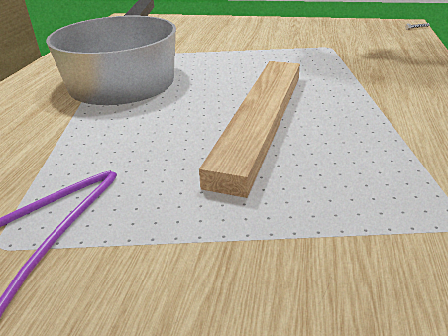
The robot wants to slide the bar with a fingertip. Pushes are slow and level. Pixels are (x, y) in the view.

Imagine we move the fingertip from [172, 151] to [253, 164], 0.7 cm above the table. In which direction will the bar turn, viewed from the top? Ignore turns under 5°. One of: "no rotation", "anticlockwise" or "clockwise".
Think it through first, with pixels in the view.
In the view, it goes mostly right.
The center of mass is at [260, 113].
The push's line passes below the center of mass.
Pushing right, below the center of mass, turns it counterclockwise.
Answer: anticlockwise
